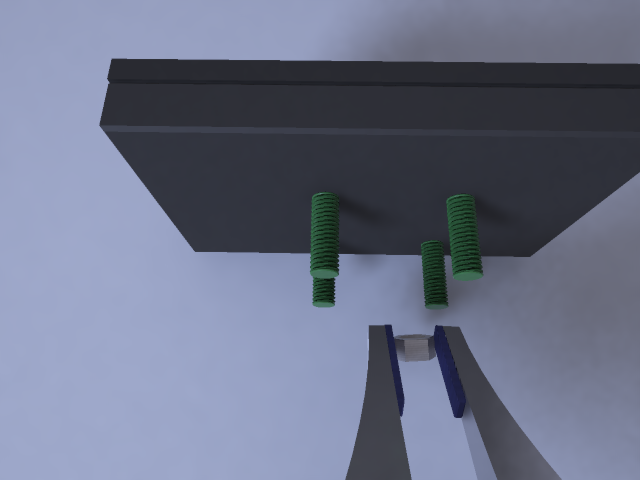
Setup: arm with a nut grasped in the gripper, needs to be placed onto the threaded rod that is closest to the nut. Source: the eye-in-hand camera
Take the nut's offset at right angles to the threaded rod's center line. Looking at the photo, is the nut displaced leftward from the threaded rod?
Yes

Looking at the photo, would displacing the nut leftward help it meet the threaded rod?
No

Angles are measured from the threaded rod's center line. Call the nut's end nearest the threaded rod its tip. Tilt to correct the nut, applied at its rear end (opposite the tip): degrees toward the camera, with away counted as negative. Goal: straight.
17.0°

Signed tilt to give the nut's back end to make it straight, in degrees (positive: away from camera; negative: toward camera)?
-17.0°
